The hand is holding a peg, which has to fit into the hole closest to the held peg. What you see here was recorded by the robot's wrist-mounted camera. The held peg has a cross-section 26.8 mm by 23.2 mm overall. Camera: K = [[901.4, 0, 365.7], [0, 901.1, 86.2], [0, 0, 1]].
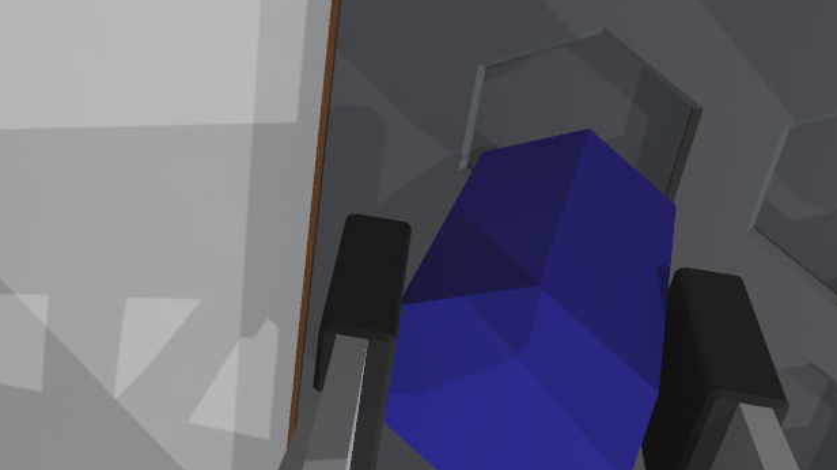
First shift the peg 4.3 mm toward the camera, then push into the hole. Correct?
Not yet. Tilt the peg's back end 7.0 degrees right and 3.7 degrees away from the camera, pivoting on its leading end. Then make that move, and push it straight in.
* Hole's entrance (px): [574, 141]
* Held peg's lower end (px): [564, 225]
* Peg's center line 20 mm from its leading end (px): [535, 319]
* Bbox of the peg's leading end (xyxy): [466, 131, 672, 310]
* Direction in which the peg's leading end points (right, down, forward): [0.34, -0.35, 0.87]
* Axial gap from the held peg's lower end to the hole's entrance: 13.8 mm
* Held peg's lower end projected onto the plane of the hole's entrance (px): [567, 168]
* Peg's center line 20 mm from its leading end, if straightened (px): [558, 333]
